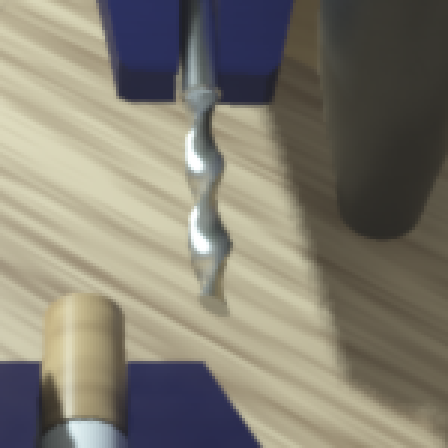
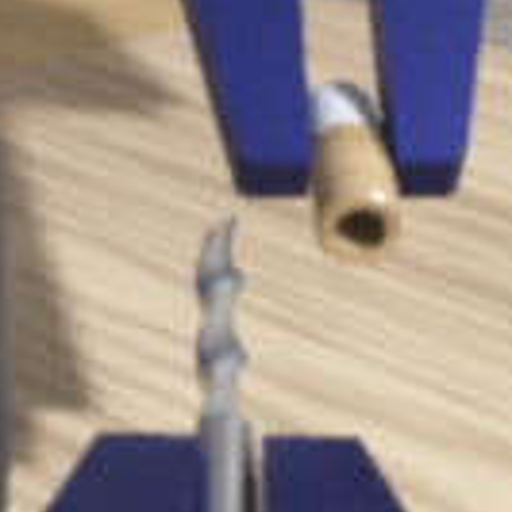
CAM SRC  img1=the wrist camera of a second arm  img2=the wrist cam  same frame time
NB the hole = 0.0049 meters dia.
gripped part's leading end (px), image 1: (214, 305)
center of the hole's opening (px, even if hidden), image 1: (84, 315)
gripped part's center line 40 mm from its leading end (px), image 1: (197, 39)
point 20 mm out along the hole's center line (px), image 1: (84, 170)
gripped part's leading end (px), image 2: (220, 234)
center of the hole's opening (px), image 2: (360, 231)
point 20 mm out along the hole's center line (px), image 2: (387, 360)
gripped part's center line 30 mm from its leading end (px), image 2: (224, 437)
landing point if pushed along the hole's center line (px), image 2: (219, 228)
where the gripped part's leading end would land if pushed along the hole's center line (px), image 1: (215, 312)
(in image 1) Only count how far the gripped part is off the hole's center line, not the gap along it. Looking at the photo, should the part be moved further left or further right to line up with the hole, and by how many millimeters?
Further left, 12.8 mm
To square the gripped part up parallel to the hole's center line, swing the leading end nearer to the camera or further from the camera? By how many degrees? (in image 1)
nearer, 1°
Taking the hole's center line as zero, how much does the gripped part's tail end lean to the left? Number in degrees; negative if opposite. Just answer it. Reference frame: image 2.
1
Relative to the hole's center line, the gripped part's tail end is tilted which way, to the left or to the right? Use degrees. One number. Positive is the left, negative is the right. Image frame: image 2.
1
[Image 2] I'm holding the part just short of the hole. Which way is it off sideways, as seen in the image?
Left.
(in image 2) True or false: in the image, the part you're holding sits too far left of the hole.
True
